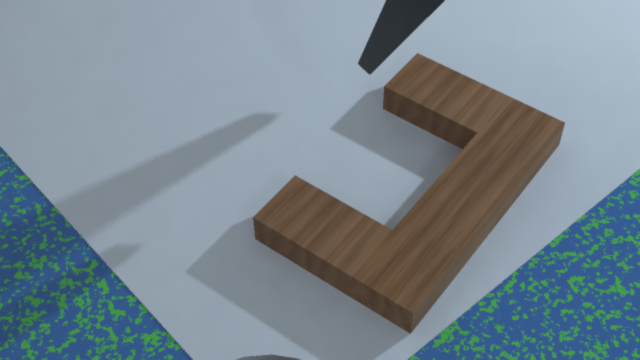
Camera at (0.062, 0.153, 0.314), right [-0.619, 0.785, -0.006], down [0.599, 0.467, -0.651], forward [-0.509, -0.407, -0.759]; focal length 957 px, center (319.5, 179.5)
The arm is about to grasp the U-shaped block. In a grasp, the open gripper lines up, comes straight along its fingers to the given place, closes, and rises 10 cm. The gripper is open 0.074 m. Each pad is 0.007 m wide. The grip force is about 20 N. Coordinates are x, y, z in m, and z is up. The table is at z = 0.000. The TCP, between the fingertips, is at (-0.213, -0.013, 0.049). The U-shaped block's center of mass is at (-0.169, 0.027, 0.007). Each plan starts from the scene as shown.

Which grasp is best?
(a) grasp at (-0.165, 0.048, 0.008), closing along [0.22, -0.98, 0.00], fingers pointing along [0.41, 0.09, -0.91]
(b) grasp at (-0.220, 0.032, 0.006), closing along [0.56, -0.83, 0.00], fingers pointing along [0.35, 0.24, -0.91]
(a)

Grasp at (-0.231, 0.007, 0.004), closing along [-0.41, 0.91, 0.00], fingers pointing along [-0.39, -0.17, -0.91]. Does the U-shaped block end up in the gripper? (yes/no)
no

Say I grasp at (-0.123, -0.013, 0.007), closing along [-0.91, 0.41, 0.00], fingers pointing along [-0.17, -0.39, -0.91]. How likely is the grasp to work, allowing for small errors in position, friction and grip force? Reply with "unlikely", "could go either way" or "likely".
could go either way

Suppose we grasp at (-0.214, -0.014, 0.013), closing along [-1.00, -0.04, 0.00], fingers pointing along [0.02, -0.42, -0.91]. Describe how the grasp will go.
It's held firmly, and lifts cleanly.

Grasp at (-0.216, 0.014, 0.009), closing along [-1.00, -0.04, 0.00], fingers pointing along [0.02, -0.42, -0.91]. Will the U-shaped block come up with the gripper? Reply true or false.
true

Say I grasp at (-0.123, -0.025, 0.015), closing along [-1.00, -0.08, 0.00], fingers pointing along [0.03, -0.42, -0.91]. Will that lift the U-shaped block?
No
